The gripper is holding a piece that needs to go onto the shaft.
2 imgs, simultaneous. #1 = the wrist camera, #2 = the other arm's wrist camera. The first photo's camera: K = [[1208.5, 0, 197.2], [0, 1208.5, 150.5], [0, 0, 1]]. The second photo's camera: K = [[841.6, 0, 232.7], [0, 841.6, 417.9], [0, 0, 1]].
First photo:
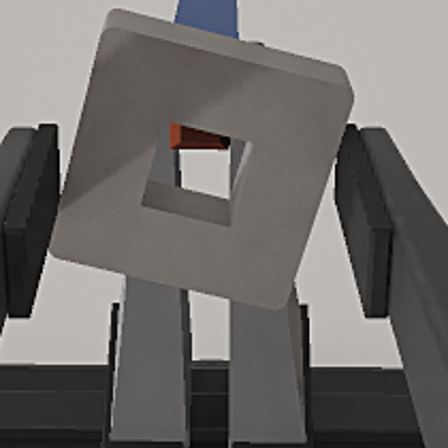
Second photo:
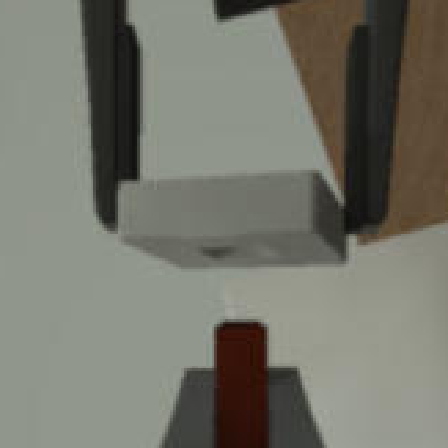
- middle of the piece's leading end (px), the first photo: (197, 149)
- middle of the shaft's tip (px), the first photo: (199, 123)
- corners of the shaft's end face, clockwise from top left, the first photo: (179, 104), (219, 104), (219, 142), (179, 142)
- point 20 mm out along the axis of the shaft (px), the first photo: (196, 164)
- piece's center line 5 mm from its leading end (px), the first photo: (197, 163)
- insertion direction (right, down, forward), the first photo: [0.02, -0.28, 0.96]
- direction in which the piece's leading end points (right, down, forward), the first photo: [0.00, -0.37, 0.93]
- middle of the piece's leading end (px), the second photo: (240, 253)
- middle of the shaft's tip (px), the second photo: (241, 323)
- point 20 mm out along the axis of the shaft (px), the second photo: (240, 207)
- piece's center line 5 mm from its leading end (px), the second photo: (241, 223)
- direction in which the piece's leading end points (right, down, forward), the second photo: [-0.01, 1.00, 0.03]
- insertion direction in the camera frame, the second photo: [0.01, 1.00, -0.06]
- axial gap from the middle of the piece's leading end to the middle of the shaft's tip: 12 mm
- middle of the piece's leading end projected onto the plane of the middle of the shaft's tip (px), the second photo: (241, 322)
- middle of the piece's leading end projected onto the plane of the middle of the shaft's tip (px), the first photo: (199, 125)
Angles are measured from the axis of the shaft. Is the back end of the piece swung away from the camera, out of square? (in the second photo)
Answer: No
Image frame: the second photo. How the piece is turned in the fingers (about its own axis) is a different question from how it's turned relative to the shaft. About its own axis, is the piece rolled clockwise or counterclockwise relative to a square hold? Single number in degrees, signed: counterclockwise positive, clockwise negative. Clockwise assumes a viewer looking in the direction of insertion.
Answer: -15
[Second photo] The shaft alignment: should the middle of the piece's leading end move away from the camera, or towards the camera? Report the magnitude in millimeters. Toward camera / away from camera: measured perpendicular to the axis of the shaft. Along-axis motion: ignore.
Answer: 0 mm
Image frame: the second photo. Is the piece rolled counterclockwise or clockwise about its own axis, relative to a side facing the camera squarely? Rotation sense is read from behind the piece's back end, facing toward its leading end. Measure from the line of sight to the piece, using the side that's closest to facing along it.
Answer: clockwise
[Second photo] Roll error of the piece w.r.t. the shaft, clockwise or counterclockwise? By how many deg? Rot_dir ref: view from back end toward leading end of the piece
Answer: clockwise, 15°
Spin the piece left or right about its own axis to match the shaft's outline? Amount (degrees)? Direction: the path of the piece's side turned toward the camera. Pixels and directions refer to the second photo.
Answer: right, 15°
